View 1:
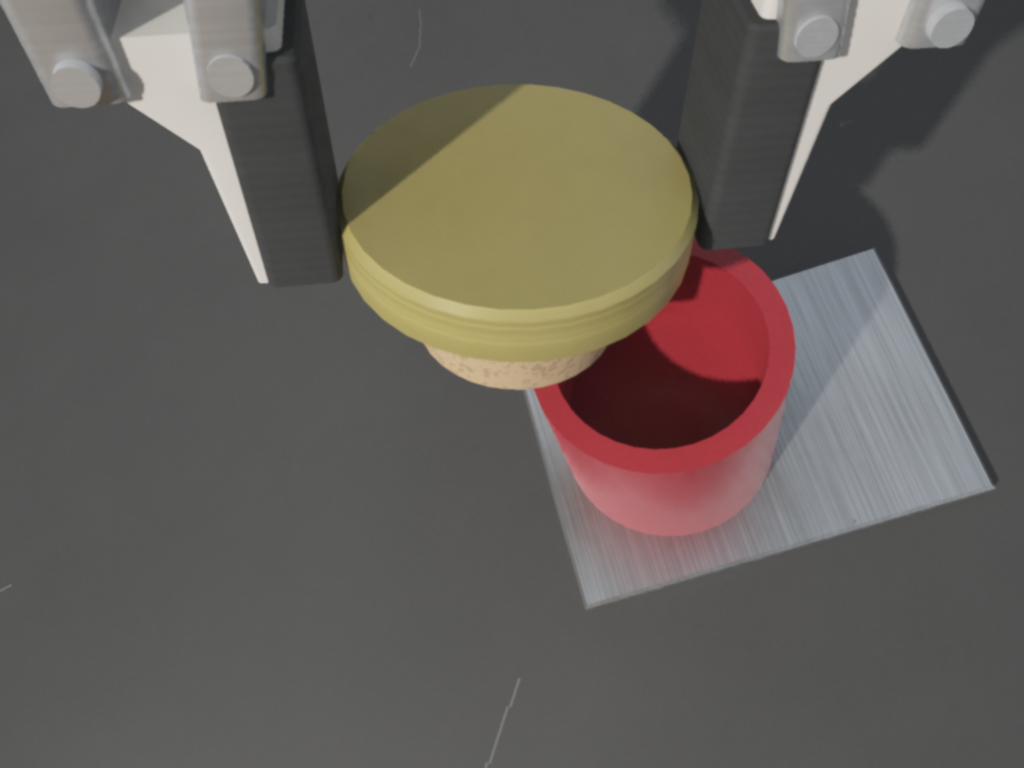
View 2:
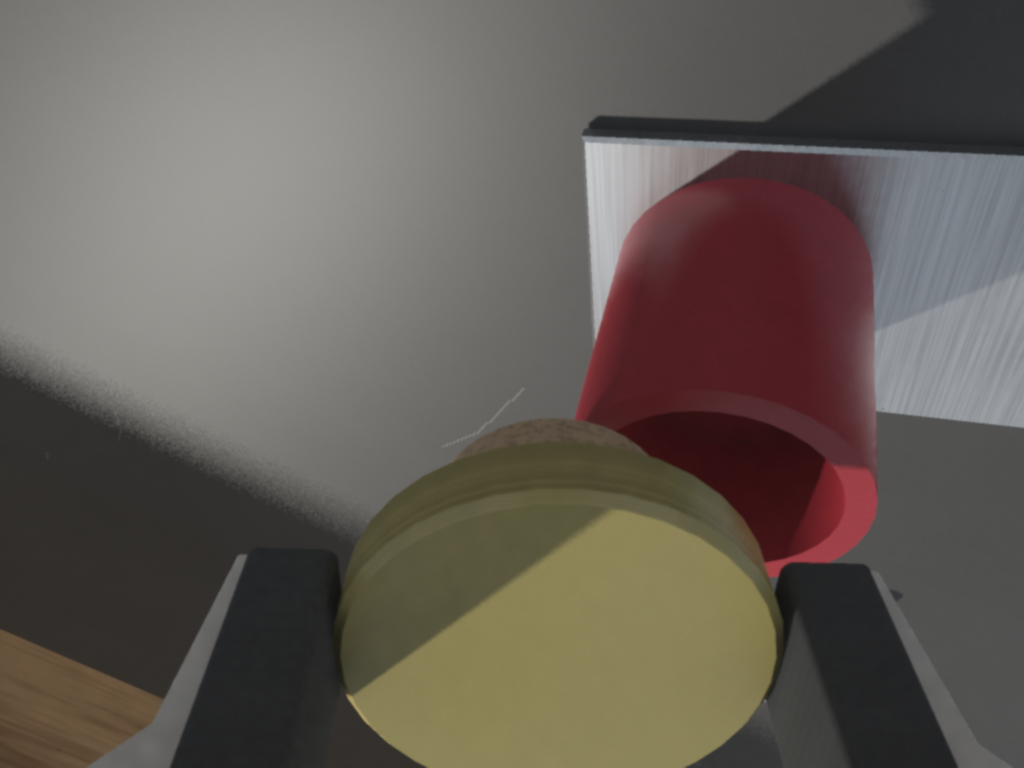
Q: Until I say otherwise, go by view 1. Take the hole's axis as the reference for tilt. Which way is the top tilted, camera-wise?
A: Away from the camera.
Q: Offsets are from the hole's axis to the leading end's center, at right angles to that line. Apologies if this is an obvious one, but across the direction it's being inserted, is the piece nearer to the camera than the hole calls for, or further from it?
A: further
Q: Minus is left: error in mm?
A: -20 mm
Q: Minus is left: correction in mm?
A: 20 mm
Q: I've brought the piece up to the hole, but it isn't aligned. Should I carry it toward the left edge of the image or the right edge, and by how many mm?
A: The right edge, 20 mm
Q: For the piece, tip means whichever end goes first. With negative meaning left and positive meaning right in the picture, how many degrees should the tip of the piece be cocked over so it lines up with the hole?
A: 14°
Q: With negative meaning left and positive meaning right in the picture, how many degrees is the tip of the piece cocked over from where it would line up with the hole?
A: -14°
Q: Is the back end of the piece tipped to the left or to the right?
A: right
